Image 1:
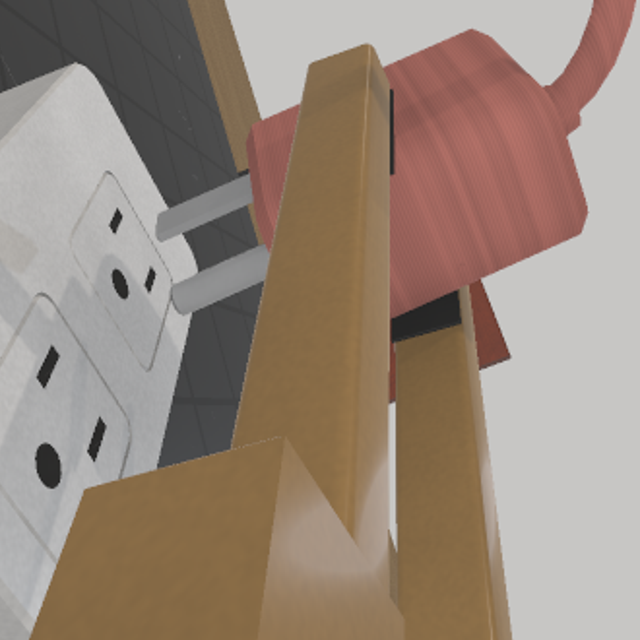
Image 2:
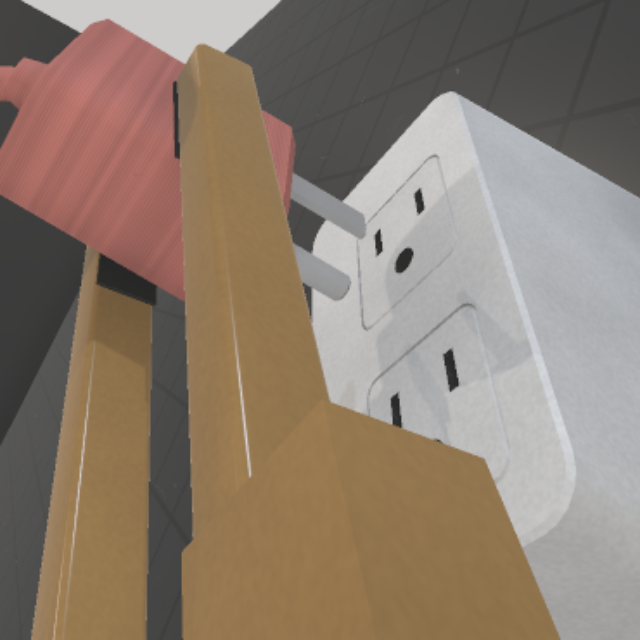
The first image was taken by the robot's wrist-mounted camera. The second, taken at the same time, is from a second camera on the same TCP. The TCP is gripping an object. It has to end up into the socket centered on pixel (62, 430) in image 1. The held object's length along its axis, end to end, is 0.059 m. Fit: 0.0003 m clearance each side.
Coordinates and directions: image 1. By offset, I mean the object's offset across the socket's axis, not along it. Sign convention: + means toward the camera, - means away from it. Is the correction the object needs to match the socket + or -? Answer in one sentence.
The correction is +.
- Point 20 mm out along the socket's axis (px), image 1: (211, 374)
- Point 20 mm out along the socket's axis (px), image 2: (307, 360)
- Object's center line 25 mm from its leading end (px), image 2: (218, 195)
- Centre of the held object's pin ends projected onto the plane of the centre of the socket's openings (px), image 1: (102, 306)
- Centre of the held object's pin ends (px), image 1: (176, 278)
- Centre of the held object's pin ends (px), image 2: (343, 269)
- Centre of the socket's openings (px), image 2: (426, 421)
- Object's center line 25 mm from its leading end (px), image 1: (328, 211)
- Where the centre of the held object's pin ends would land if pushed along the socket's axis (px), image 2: (402, 300)
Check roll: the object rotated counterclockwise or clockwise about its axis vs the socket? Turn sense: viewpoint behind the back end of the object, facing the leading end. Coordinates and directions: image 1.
Counterclockwise
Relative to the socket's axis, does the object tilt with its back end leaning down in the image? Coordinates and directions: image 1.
No
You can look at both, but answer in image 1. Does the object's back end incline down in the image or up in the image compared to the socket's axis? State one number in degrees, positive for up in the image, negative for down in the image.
+3
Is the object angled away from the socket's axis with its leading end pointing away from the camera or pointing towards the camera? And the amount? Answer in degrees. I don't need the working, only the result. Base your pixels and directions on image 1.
4° towards
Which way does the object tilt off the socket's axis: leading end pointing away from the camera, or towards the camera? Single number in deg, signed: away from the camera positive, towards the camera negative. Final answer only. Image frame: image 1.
-4
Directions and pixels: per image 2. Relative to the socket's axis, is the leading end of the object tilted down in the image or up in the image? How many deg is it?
3° down
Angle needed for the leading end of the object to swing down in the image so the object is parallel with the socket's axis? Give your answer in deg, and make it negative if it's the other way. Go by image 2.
-3
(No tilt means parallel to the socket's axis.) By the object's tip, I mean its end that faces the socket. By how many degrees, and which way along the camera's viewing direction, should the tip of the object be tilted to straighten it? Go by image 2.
4° away from the camera
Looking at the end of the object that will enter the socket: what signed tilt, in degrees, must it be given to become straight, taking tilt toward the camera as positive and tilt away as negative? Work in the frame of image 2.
-4°
